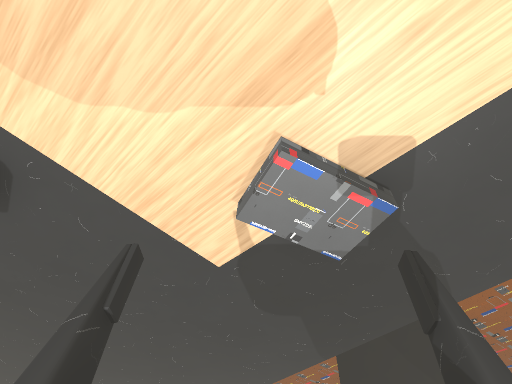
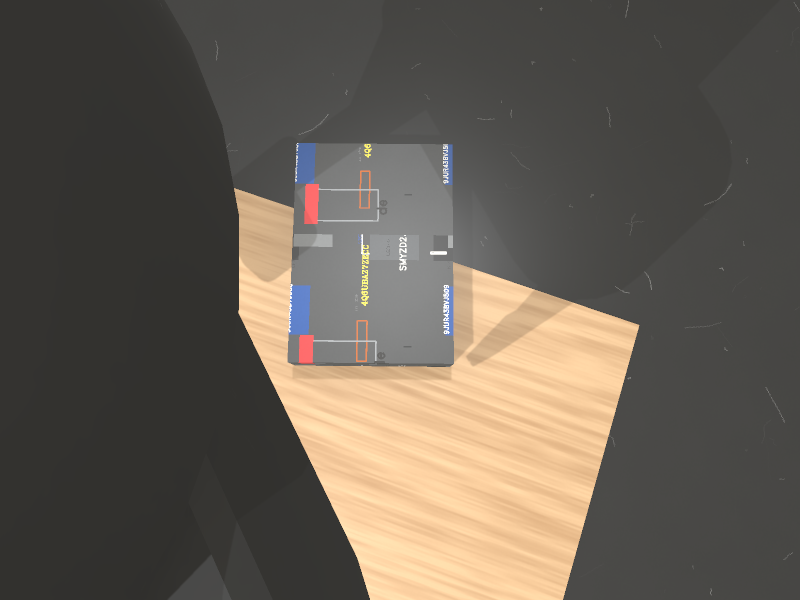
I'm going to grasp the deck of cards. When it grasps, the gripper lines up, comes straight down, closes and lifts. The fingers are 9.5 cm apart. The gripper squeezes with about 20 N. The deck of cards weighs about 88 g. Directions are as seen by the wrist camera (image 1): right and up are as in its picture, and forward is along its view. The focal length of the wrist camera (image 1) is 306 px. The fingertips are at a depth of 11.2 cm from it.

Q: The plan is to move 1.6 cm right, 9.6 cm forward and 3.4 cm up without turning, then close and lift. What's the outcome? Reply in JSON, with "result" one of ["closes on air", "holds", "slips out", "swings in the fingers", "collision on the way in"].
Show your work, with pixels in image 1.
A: Open fingertips: (216, 174) and (356, 176)
Their height above the table: 0.8 cm
Way in: a finger hits the deck of cards at (359, 188).
Answer: {"result": "collision on the way in"}

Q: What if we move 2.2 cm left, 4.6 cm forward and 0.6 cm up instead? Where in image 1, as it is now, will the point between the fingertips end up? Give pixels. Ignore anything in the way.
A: (222, 223)

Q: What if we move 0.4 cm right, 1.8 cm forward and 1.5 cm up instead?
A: (277, 209)
